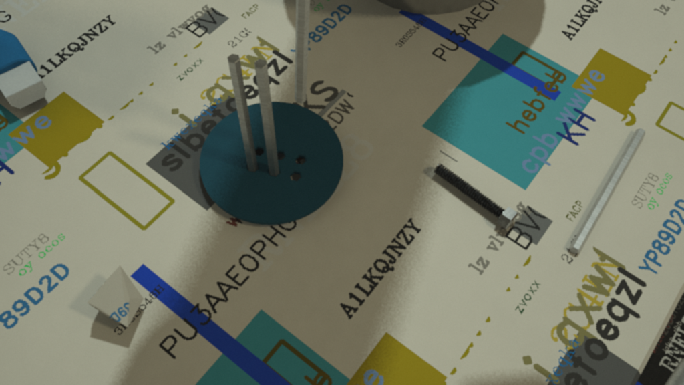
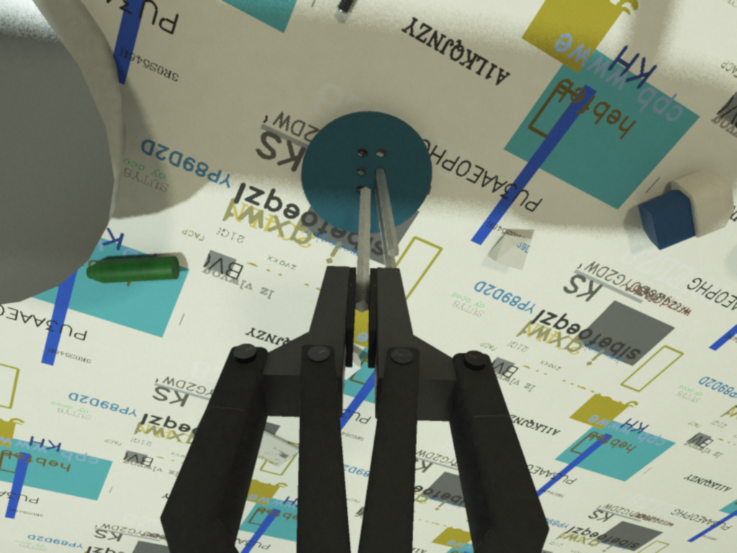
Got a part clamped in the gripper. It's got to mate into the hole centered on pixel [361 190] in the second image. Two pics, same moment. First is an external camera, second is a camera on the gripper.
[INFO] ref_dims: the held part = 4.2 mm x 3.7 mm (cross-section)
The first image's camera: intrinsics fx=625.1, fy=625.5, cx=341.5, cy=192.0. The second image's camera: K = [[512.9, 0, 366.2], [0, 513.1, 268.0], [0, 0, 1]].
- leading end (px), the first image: [300, 99]
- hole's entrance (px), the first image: [258, 150]
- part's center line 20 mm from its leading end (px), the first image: [301, 59]
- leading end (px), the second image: [365, 191]
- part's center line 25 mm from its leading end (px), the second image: [364, 223]
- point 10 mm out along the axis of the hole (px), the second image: [362, 200]
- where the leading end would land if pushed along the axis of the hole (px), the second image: [361, 151]
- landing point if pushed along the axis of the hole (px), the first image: [302, 158]
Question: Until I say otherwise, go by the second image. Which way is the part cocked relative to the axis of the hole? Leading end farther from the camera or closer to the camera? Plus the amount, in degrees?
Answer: 2° farther
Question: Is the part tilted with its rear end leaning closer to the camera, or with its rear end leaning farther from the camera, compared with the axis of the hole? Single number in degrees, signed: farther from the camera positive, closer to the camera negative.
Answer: -2
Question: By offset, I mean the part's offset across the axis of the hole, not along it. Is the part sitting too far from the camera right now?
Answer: No
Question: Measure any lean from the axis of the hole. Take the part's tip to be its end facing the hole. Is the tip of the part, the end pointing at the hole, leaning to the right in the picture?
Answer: Yes
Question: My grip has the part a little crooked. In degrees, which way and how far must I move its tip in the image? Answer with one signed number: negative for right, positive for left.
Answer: 3°
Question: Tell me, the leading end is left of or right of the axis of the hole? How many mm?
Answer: 1.8 mm right
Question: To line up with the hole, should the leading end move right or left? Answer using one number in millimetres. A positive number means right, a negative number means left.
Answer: -1.8
